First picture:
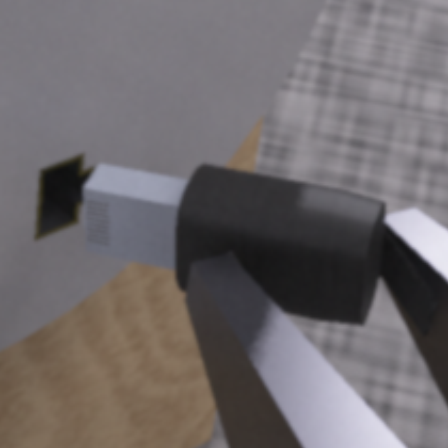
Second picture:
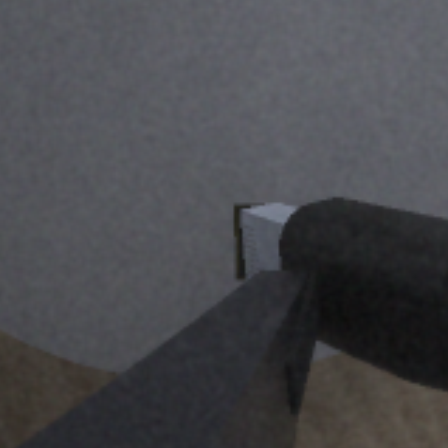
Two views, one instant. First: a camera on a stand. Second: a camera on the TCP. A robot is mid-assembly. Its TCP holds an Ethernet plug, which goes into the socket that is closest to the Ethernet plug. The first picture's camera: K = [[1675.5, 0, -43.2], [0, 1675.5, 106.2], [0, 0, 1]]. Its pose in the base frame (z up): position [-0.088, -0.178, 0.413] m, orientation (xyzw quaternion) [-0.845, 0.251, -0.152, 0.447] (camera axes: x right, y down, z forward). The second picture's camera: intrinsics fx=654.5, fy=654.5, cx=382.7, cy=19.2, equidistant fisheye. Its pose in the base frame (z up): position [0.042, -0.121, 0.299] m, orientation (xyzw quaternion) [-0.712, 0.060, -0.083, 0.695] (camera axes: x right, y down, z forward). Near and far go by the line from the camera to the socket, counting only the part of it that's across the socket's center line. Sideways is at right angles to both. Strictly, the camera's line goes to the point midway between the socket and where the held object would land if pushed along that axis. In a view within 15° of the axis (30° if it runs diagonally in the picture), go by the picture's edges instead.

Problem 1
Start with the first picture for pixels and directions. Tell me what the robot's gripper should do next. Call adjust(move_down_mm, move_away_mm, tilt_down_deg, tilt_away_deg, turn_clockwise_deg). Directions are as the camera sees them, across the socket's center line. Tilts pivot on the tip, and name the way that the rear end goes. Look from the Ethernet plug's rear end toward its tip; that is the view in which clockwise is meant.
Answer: adjust(1.9, 2.4, 28, -18, 3)
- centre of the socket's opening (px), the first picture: (59, 197)
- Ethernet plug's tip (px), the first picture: (91, 207)
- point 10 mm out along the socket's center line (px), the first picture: (99, 231)
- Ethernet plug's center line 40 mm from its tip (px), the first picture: (362, 261)
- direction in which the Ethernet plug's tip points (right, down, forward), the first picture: [-0.91, -0.17, 0.38]
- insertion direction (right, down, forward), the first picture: [-0.56, -0.47, 0.68]
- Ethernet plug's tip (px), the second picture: (261, 242)
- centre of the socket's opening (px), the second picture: (260, 243)
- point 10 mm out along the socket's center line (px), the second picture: (262, 267)
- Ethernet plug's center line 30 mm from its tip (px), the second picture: (403, 292)
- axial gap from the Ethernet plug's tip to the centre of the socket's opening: 7.8 mm
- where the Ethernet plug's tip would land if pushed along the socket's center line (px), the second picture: (260, 225)
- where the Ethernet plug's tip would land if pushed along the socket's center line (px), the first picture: (60, 180)

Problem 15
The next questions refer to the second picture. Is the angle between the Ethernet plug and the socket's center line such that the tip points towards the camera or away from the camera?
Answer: away
